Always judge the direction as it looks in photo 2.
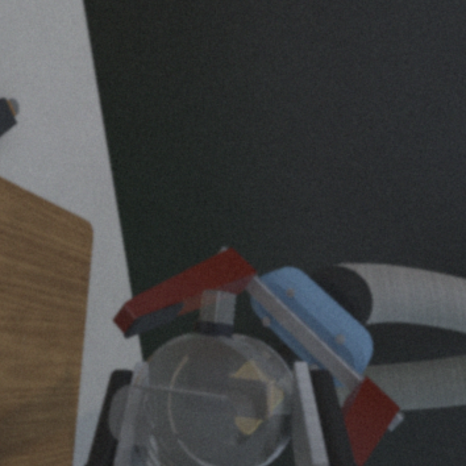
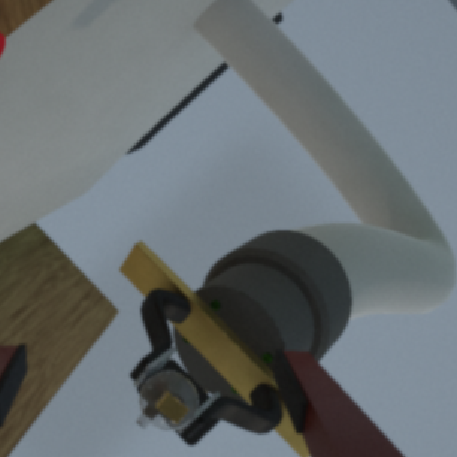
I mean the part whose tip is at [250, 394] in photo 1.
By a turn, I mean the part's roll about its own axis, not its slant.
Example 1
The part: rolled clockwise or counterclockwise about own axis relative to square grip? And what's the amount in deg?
6 deg counterclockwise
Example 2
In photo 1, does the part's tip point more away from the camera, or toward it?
Away
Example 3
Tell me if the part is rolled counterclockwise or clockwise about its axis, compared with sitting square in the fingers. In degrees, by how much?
6 deg counterclockwise
